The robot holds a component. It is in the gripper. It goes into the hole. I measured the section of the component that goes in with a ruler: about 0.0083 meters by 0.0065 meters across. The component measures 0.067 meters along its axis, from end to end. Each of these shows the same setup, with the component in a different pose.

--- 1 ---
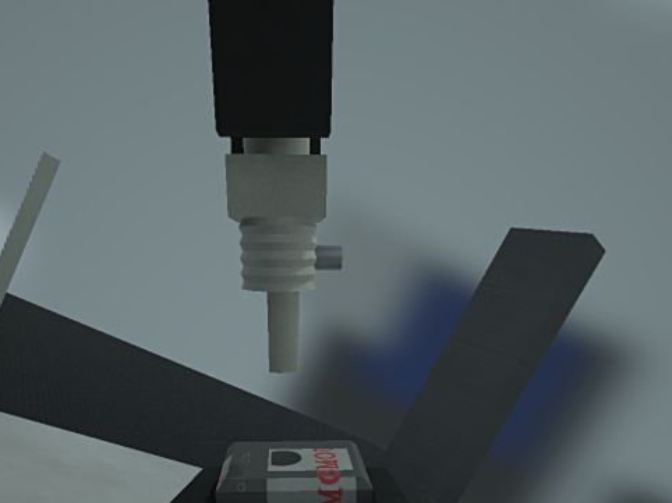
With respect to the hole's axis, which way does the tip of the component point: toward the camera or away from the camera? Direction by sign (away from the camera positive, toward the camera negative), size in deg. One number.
0.0
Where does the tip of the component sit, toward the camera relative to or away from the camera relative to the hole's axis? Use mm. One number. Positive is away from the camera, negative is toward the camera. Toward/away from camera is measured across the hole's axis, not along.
0
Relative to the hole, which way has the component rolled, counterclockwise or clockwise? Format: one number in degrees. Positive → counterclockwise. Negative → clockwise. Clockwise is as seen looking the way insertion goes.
0.0
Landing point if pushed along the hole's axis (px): (282, 457)

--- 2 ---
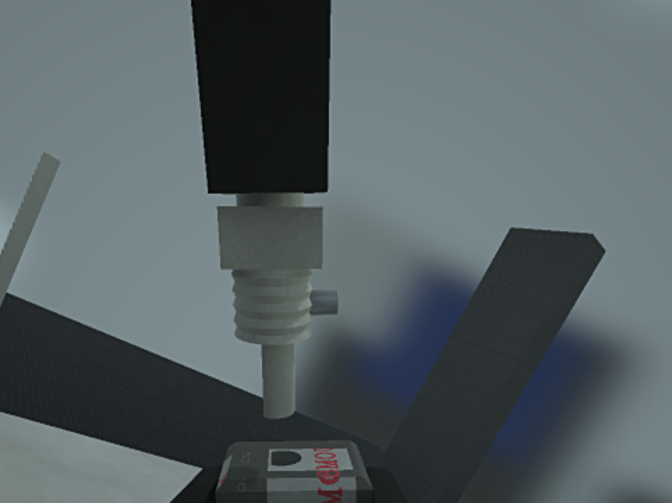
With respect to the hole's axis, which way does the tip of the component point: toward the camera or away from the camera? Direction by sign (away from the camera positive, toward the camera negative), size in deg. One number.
2.4
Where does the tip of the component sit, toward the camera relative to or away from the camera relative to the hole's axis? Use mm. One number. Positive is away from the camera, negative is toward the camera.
-5
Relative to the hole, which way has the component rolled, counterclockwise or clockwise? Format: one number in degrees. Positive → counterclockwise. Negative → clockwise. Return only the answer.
1.4
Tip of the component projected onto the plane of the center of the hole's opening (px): (276, 466)

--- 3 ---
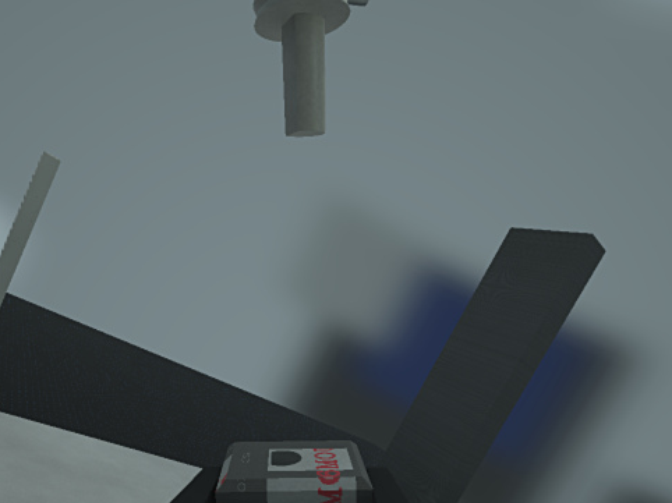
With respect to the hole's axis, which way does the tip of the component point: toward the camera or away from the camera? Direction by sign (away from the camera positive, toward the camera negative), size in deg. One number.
4.0
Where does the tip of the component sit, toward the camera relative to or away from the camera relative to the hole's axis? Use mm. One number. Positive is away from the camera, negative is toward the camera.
0
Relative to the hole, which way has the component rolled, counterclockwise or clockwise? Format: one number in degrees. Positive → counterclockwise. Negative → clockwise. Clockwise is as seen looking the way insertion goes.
19.3
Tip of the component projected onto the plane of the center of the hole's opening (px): (304, 457)

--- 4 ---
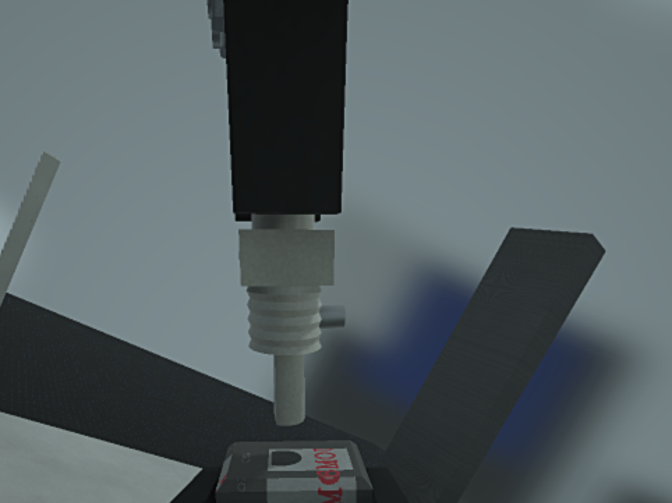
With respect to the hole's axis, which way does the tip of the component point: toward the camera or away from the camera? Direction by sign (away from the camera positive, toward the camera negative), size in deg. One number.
0.0
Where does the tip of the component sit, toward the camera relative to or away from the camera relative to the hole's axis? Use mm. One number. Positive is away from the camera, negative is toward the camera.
1
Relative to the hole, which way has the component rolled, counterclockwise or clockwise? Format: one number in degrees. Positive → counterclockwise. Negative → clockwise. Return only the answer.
4.6
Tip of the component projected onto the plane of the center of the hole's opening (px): (286, 456)

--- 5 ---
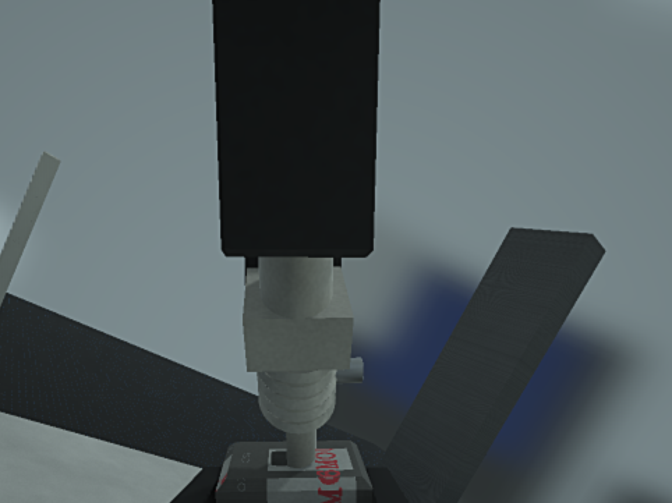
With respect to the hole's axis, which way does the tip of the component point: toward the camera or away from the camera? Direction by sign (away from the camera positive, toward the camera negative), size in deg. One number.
21.8
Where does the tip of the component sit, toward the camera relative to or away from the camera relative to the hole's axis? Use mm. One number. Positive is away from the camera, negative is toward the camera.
-2
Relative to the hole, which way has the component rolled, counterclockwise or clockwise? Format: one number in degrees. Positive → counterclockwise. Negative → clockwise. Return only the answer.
0.7
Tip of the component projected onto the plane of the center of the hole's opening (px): (297, 461)

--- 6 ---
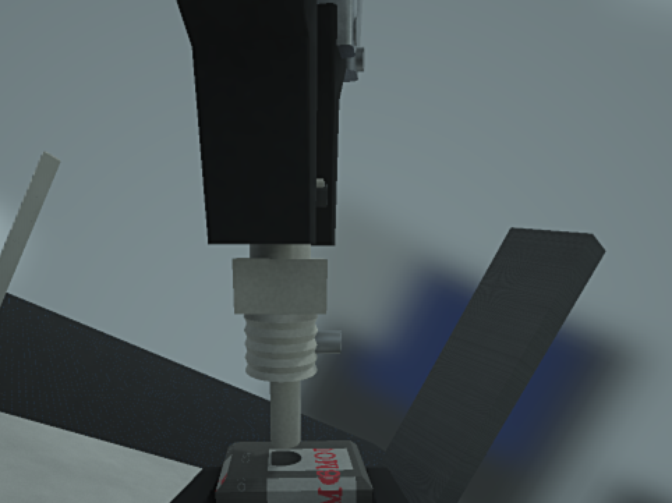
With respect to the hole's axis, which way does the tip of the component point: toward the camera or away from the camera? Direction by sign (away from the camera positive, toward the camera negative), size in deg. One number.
-0.3
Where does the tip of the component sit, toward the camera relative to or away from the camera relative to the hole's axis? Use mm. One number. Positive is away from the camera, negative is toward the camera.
0
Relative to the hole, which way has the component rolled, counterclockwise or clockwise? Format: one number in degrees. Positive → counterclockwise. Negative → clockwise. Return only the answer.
0.0
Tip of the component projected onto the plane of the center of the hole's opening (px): (282, 457)

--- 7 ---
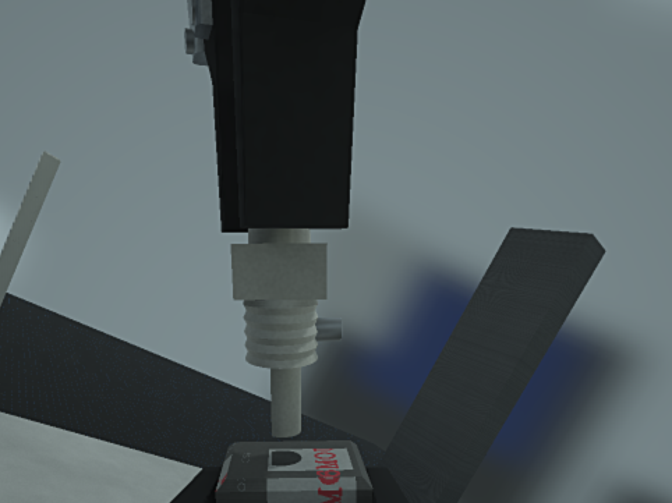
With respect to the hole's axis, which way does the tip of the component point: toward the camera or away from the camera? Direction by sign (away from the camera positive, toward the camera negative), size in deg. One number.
0.0
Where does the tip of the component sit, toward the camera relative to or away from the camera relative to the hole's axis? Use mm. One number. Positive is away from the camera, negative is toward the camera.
0
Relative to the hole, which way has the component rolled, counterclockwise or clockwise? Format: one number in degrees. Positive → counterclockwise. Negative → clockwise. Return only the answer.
0.0
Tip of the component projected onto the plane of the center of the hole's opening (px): (283, 457)

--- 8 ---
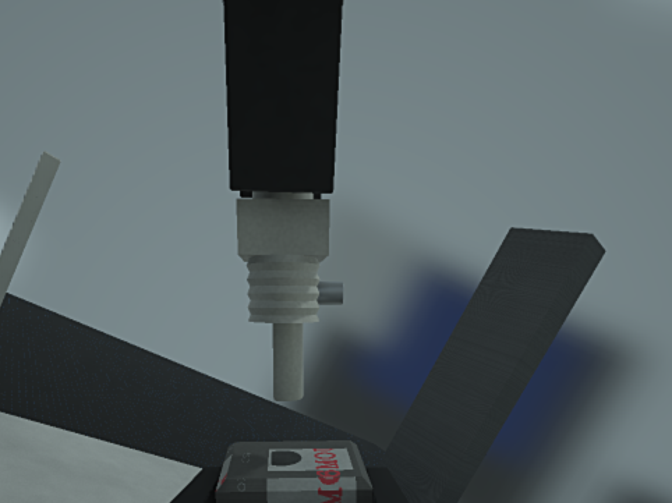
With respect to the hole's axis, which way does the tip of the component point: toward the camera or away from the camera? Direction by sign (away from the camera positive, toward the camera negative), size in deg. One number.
-5.3
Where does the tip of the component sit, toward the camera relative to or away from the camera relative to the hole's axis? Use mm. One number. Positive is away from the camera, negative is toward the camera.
2
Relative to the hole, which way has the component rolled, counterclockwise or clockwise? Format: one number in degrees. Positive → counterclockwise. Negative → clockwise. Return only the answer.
0.7
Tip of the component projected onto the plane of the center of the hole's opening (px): (285, 454)
